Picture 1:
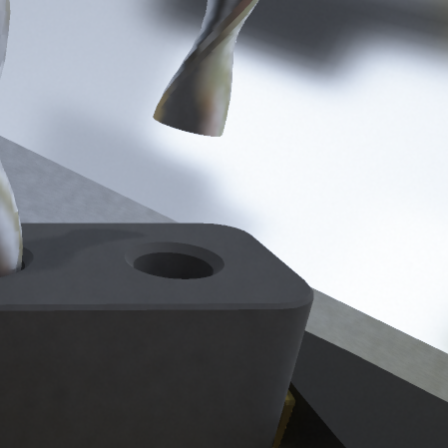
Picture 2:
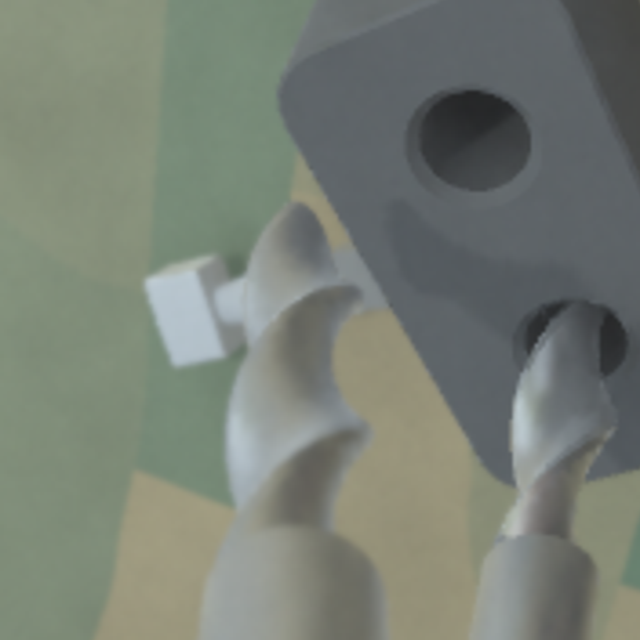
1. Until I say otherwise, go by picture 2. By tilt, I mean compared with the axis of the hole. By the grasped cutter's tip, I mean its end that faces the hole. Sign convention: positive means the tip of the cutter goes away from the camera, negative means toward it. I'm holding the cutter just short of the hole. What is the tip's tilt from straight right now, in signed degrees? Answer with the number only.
18
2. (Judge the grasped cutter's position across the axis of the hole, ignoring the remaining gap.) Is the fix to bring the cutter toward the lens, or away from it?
Toward the lens, 5.7 mm.
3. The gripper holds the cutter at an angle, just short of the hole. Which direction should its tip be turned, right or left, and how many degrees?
Right, 7 degrees
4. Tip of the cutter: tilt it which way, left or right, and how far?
7° to the right
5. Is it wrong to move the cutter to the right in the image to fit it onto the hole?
No
